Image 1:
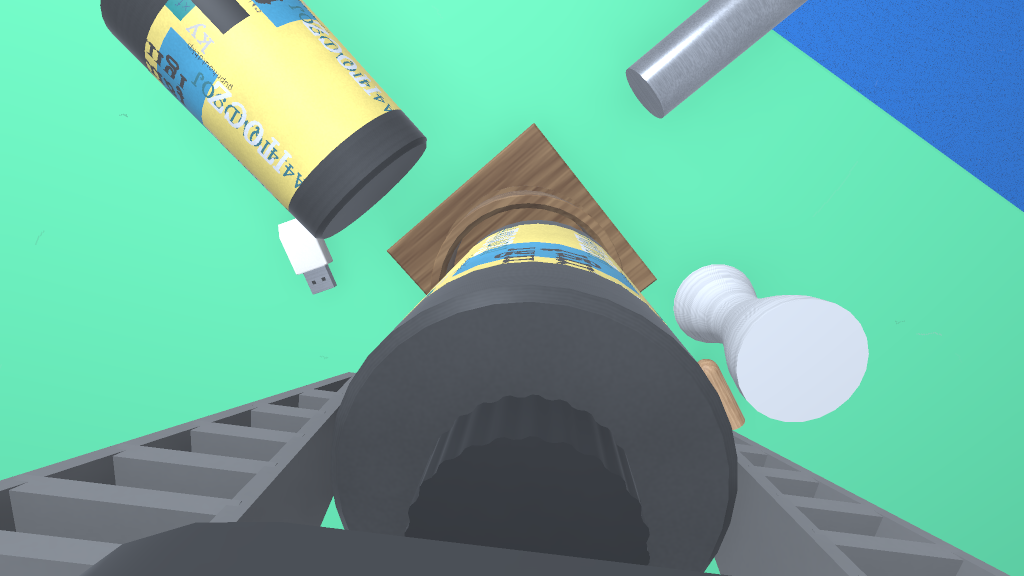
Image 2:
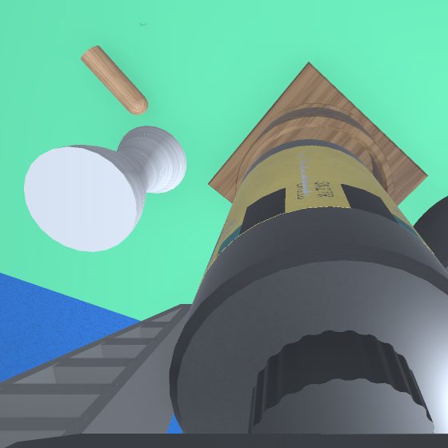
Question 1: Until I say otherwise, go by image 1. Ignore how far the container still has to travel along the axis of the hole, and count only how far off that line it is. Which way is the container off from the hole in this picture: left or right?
right

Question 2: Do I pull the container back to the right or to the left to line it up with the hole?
left

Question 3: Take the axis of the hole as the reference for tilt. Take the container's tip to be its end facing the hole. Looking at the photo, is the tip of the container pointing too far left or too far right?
It's pointing too far right.
